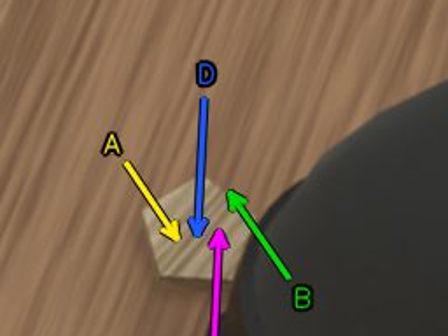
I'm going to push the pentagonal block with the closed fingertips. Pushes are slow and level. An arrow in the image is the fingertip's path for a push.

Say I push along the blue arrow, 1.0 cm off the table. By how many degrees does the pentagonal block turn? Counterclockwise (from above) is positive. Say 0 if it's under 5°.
0
